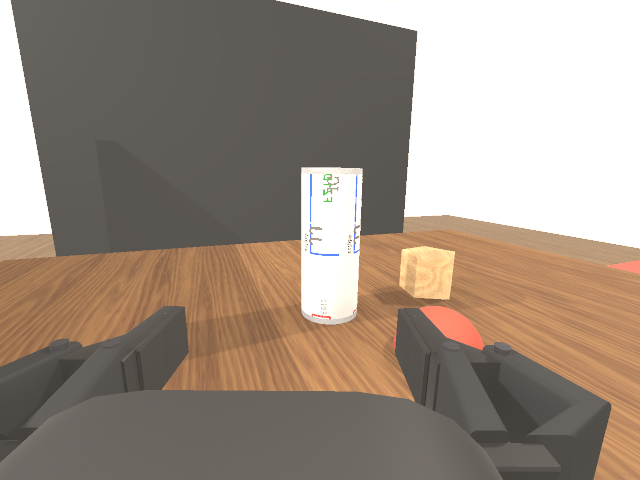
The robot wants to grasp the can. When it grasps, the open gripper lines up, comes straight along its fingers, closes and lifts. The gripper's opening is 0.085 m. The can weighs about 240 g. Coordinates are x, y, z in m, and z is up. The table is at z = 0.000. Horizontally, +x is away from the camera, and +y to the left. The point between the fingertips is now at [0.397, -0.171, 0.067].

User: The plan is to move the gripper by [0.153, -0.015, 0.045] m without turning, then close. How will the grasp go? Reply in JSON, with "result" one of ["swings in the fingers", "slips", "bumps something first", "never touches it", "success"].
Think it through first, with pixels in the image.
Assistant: Open fingertips: [276, 193] and [374, 194]
Their height above the table: 0.112 m
Way in: clear.
The fingers overlap it by 0.021 m from their tips.
Width at the pads: 0.051 m
Once gripped, the pads press on it about 15° from head-on.
Weight: about 240 g
Center of mass: [330, 243]
The pads can hold that.
Answer: {"result": "success"}
